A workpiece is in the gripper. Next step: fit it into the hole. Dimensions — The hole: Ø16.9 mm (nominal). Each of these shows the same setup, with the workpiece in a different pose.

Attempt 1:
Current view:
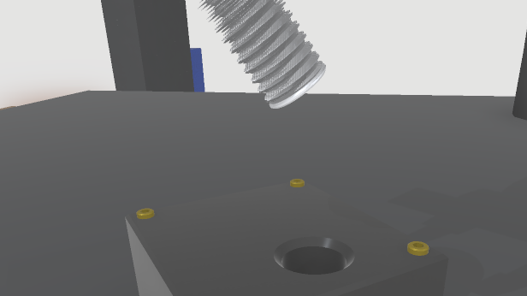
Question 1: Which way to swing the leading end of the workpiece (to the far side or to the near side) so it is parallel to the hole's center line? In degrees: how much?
Near side, 10 deg
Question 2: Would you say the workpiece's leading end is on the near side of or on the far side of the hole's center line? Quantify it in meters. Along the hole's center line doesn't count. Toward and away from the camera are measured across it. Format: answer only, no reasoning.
Far side, 0.0041 m
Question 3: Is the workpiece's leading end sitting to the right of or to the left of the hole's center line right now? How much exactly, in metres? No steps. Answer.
Left, 0.0038 m
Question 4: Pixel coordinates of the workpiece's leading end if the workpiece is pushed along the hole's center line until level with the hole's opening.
[299, 246]
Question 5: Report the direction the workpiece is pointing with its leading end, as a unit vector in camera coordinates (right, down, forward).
[0.58, 0.69, 0.44]

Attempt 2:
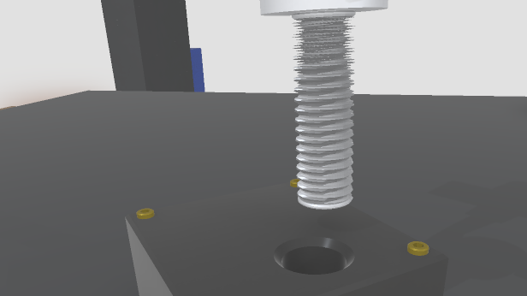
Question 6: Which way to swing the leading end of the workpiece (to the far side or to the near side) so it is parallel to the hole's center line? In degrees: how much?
Far side, 1 deg
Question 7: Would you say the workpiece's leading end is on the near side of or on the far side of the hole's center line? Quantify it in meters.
Far side, 0.0172 m
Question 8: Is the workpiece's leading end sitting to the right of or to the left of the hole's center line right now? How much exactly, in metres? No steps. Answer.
Right, 0.0027 m
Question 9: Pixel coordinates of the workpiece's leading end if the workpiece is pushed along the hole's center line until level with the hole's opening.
[324, 226]
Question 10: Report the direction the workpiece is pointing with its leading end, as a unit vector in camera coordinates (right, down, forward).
[0.04, 0.92, 0.40]
